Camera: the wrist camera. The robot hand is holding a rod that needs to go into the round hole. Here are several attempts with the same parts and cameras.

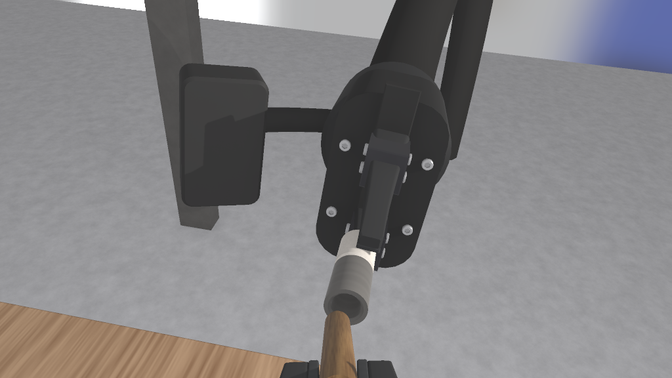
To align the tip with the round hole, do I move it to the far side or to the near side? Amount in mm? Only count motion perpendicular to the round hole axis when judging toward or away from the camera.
Near side, 4.3 mm
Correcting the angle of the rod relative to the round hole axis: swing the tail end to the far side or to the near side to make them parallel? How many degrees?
Far side, 29 degrees
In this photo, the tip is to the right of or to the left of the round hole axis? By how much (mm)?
Left, 1.3 mm
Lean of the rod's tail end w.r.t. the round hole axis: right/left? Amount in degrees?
Right, 3 degrees
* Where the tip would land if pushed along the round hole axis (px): [338, 318]
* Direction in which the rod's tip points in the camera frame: [0.00, 0.06, 1.00]
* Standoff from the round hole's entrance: 2.4 mm

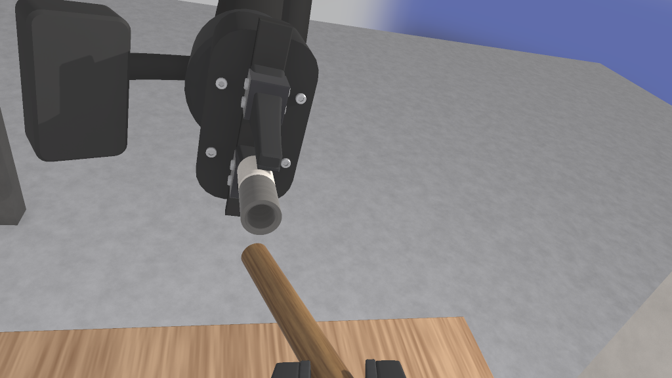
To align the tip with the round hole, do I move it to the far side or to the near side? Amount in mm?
Far side, 3.5 mm
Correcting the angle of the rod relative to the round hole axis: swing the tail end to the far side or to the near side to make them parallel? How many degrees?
Near side, 1 degree
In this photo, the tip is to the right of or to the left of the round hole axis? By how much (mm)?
Left, 3.3 mm
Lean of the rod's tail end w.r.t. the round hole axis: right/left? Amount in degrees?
Right, 16 degrees
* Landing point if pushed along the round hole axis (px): [249, 209]
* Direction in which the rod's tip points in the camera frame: [-0.48, -0.44, 0.76]
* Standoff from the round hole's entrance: 23.6 mm

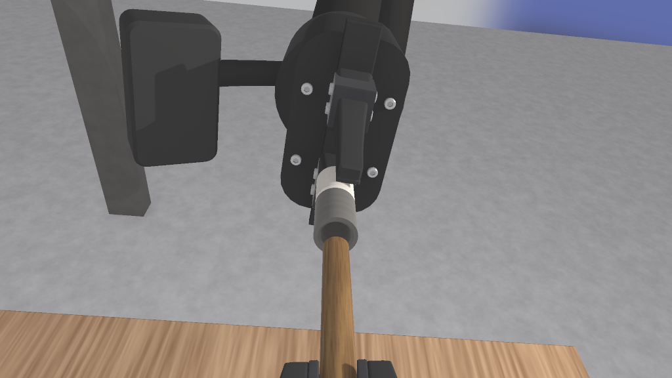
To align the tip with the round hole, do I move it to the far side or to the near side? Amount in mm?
0.0 mm
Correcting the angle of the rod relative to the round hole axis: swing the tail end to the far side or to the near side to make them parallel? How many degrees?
0 degrees
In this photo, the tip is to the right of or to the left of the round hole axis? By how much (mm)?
0.0 mm
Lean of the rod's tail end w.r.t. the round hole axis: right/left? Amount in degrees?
0 degrees
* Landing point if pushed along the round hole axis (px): [335, 236]
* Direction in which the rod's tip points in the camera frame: [-0.01, -0.47, 0.88]
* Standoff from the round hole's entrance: 5.4 mm

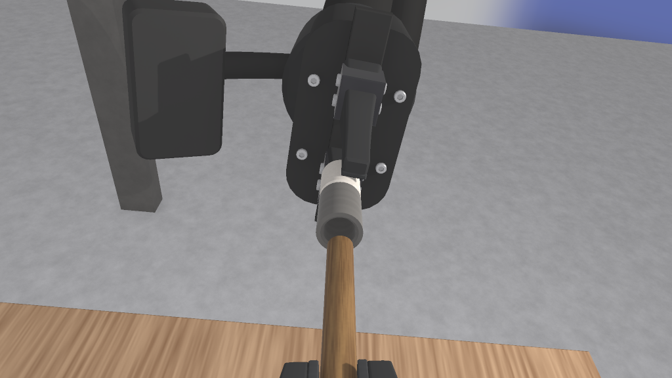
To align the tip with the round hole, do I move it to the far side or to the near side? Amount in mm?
Near side, 4.4 mm
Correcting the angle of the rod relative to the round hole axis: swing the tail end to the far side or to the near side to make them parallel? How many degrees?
0 degrees
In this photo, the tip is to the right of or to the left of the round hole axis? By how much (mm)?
Right, 0.3 mm
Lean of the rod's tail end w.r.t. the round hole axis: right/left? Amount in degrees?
0 degrees
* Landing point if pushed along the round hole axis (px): [340, 246]
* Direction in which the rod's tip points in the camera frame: [0.01, -0.47, 0.88]
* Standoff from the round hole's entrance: 0.2 mm

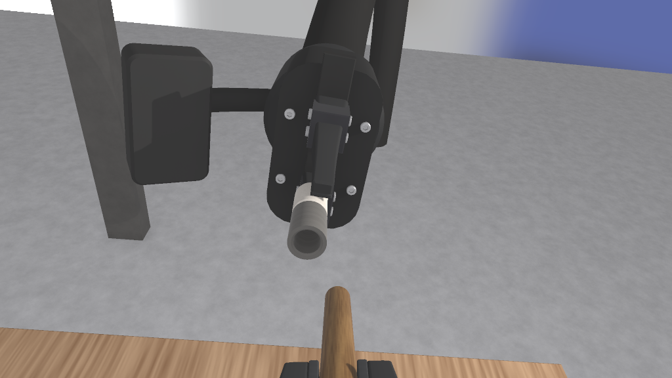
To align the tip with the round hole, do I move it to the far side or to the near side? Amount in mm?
Near side, 5.2 mm
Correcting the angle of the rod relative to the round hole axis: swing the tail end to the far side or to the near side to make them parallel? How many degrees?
Far side, 18 degrees
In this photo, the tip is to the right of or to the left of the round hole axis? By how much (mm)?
Right, 9.9 mm
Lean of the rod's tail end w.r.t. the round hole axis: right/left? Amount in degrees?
Left, 1 degree
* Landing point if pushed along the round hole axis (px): [336, 257]
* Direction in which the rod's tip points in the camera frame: [0.00, -0.11, 0.99]
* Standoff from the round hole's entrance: 21.2 mm

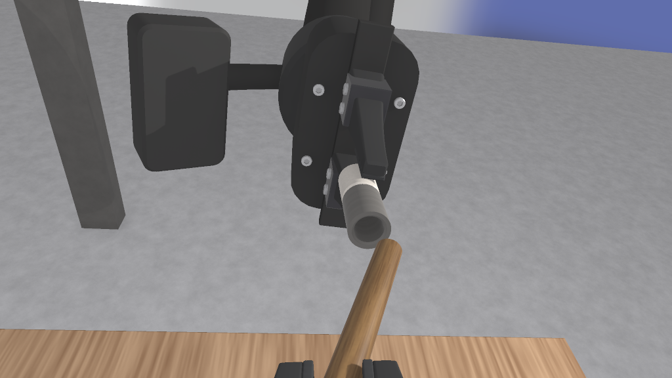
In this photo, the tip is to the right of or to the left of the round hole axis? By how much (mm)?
Right, 3.8 mm
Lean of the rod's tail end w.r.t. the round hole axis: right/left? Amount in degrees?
Left, 21 degrees
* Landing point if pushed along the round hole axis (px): [382, 229]
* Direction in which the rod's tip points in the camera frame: [0.30, -0.46, 0.84]
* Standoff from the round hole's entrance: 10.5 mm
